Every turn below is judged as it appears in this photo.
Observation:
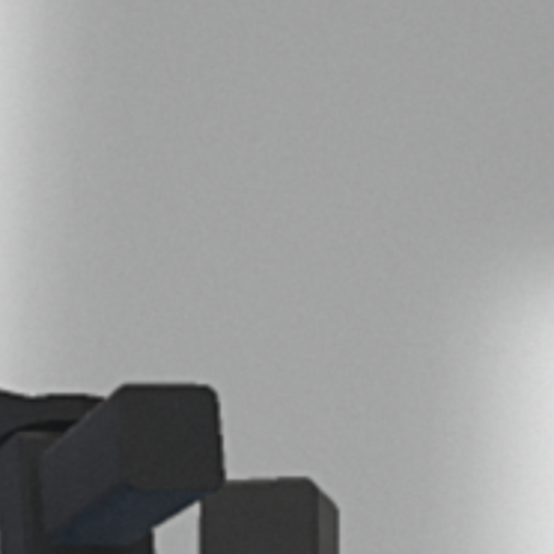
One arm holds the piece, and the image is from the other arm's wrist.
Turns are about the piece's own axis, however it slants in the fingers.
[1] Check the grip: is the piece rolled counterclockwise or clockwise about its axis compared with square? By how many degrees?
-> 6 deg counterclockwise
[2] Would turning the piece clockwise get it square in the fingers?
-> Yes
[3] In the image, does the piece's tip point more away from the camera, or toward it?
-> Toward
